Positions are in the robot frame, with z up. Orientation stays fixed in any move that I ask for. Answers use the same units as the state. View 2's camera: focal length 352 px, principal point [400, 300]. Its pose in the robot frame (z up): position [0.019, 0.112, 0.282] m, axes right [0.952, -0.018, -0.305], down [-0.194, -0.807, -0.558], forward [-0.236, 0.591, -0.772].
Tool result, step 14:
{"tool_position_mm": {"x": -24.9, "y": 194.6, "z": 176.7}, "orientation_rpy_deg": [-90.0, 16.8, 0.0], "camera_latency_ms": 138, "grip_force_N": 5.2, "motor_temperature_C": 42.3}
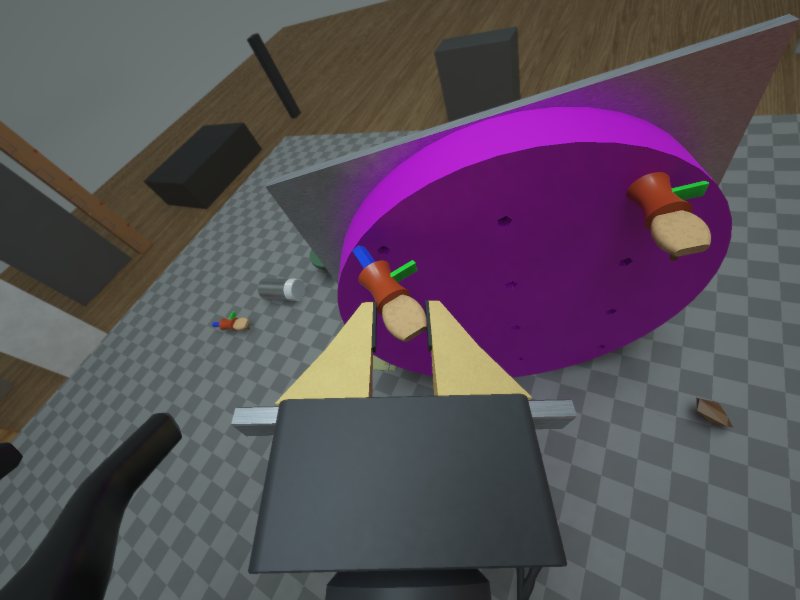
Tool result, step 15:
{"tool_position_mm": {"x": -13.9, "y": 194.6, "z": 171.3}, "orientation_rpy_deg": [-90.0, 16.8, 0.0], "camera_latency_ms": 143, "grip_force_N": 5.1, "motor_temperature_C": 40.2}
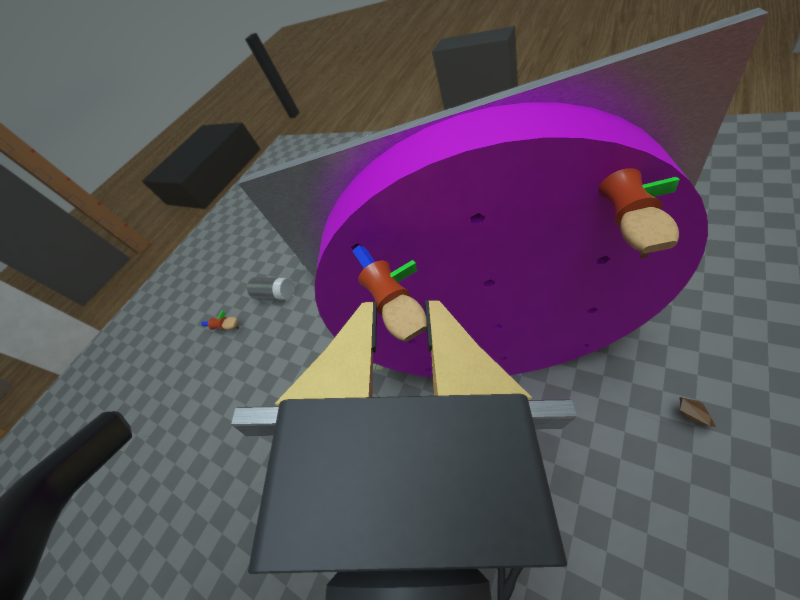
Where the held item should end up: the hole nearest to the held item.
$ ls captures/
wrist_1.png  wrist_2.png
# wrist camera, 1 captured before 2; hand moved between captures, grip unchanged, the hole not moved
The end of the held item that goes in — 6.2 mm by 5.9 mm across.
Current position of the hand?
{"x": -13.9, "y": 194.6, "z": 171.3}

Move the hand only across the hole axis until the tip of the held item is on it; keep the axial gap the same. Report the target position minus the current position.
{"x": -1.8, "y": 0.0, "z": -2.9}

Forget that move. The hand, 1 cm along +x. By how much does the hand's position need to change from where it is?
{"x": 10.0, "y": 0.0, "z": 0.0}
